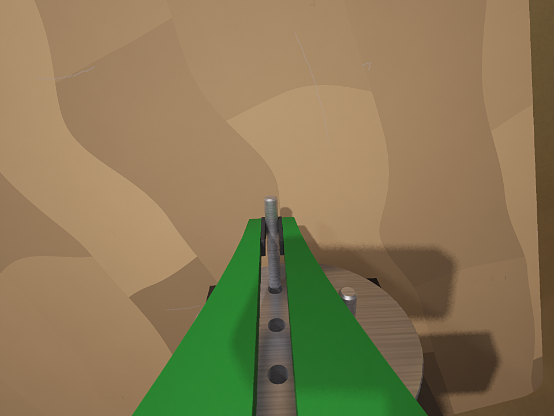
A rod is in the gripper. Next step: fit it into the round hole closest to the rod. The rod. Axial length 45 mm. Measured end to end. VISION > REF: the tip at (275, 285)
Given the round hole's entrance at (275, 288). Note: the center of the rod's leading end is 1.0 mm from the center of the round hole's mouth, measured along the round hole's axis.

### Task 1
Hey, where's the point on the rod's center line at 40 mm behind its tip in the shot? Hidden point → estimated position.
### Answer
(271, 208)
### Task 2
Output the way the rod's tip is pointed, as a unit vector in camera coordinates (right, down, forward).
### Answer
[0.04, 0.89, 0.45]
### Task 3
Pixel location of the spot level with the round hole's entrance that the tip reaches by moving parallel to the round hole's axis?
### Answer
(275, 287)
